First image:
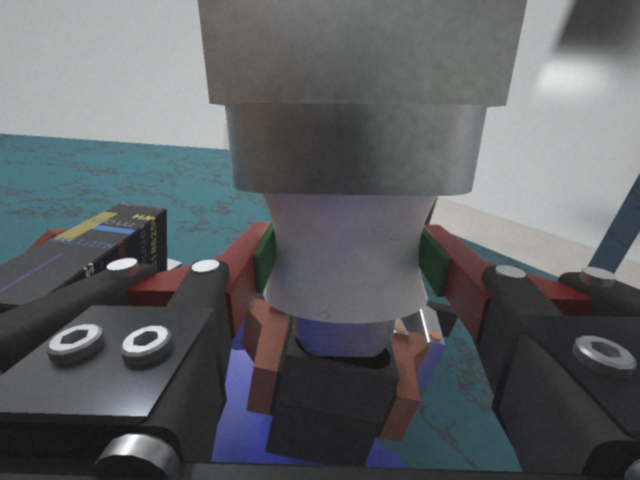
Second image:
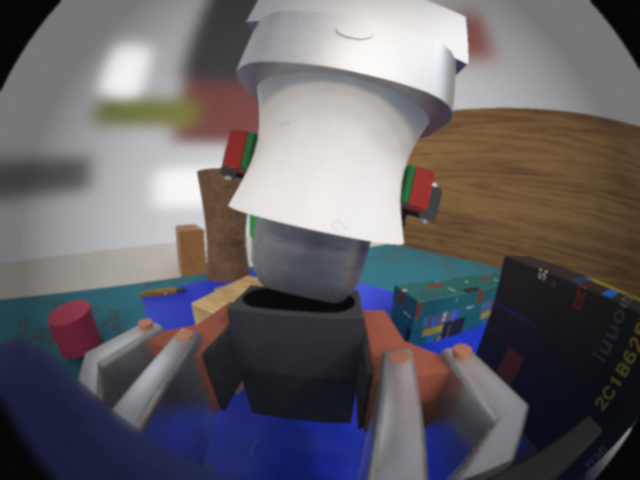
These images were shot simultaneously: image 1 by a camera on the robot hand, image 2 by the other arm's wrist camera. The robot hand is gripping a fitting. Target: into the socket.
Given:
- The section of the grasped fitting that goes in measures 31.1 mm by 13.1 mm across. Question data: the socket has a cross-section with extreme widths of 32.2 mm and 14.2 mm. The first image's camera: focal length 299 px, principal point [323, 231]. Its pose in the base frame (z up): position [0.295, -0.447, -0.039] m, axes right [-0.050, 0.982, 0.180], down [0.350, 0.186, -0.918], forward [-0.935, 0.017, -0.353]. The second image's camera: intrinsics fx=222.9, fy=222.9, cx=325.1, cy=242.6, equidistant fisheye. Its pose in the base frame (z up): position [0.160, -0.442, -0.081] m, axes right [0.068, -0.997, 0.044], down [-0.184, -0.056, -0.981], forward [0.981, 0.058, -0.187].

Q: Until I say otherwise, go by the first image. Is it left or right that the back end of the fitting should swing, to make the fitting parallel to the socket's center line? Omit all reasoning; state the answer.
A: right

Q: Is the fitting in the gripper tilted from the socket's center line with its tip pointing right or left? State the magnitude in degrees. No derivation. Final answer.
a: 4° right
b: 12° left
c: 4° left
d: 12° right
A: d

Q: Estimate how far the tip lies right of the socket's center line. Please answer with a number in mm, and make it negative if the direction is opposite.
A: 0

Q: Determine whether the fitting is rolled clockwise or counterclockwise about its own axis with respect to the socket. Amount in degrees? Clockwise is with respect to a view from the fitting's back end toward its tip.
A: counterclockwise, 1°

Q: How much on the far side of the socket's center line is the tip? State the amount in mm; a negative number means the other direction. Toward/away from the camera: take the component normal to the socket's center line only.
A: -2

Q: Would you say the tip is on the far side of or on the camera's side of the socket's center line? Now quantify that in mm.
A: camera's side, 2 mm
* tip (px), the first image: [342, 344]
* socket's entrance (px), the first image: [343, 346]
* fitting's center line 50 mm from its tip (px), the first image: [348, 189]
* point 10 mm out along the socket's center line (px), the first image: [350, 322]
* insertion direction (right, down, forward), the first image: [-0.21, 0.91, 0.36]
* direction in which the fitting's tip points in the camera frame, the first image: [-0.01, 0.94, 0.35]
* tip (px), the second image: [301, 287]
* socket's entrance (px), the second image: [297, 299]
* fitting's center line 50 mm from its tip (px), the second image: [340, 110]
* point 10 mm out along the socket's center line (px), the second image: [296, 265]
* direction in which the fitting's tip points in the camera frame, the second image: [-0.22, 0.96, 0.20]
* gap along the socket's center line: 3 mm
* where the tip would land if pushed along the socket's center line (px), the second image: [301, 296]
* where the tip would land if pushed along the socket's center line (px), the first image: [340, 350]
